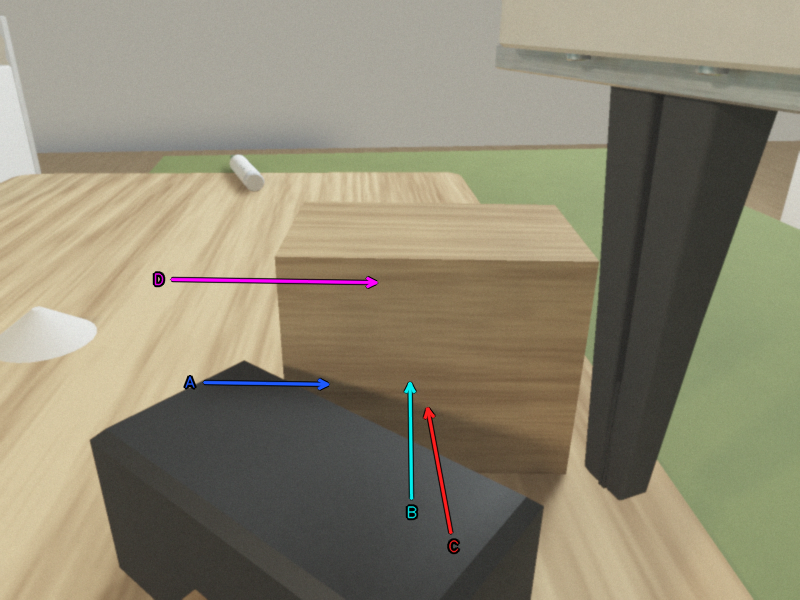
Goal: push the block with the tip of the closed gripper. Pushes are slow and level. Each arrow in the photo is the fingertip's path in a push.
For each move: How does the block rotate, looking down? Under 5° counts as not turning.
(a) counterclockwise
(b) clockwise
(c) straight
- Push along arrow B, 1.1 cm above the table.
b
